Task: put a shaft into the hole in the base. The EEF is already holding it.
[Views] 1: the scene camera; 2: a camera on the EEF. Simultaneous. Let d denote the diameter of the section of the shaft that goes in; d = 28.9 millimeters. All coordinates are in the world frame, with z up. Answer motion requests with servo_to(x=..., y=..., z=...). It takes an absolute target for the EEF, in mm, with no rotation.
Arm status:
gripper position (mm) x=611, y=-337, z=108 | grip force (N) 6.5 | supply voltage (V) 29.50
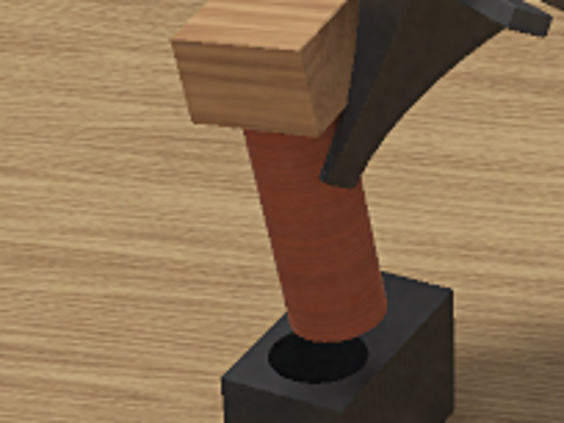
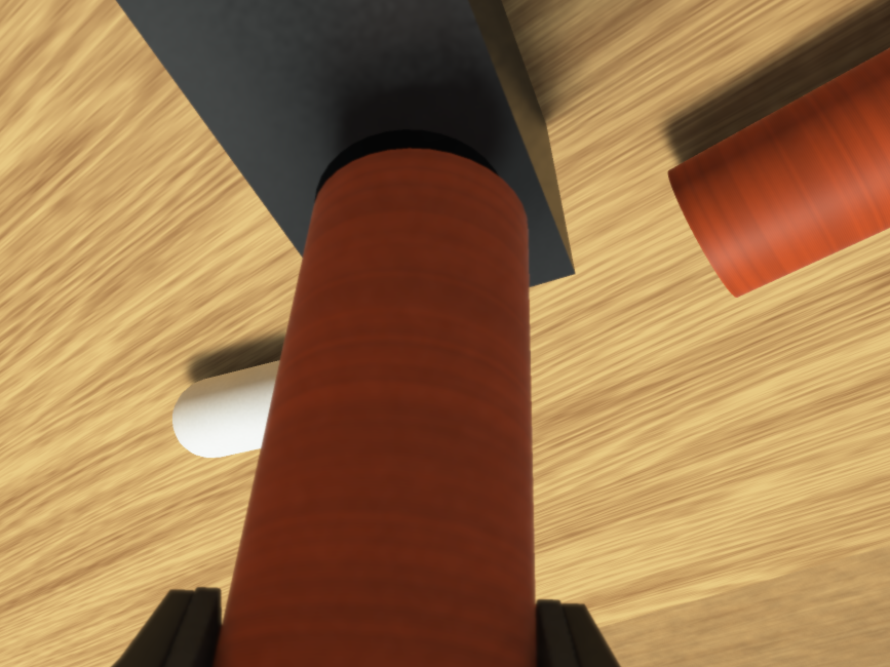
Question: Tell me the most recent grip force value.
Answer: 6.5 N
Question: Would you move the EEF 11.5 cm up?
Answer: servo_to(x=611, y=-337, z=223)
